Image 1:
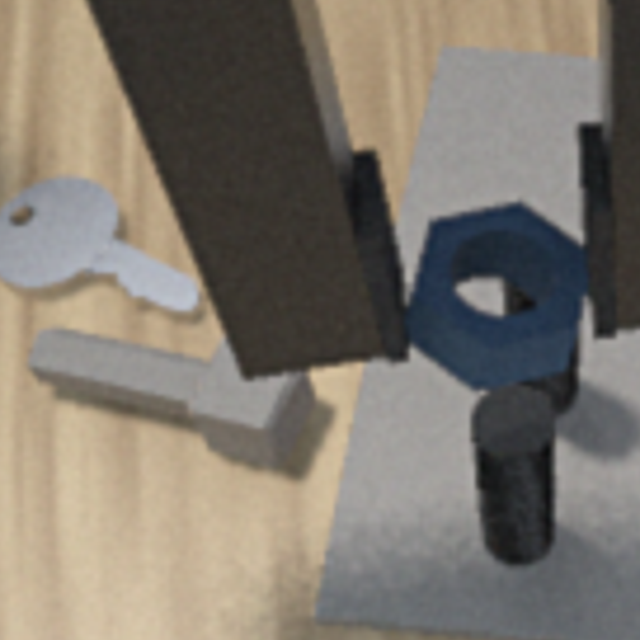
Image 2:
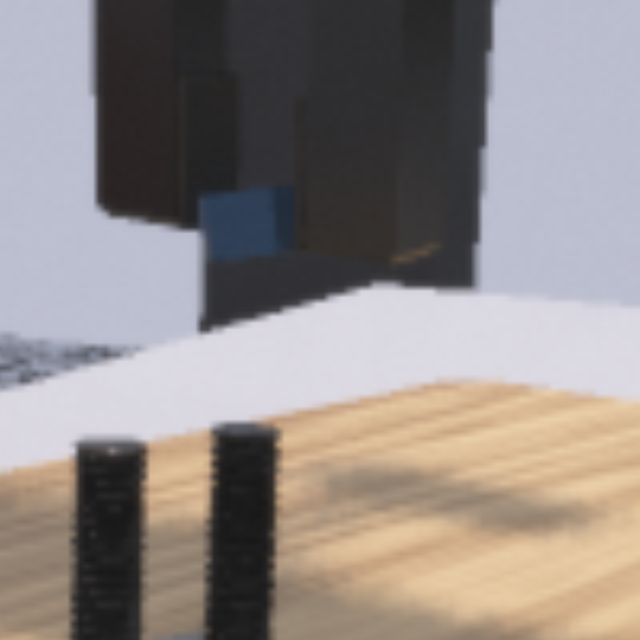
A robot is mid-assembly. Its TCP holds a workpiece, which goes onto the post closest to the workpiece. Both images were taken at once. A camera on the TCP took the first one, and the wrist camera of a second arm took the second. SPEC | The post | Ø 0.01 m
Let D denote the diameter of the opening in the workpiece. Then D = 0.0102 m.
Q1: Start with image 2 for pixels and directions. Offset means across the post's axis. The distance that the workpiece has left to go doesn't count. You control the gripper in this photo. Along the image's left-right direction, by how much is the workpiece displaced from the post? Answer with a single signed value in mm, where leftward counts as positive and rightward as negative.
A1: -1.8 mm

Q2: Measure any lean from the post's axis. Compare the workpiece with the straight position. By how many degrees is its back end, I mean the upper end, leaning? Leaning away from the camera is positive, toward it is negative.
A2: +5°

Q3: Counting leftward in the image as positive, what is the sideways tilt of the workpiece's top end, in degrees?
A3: 9°
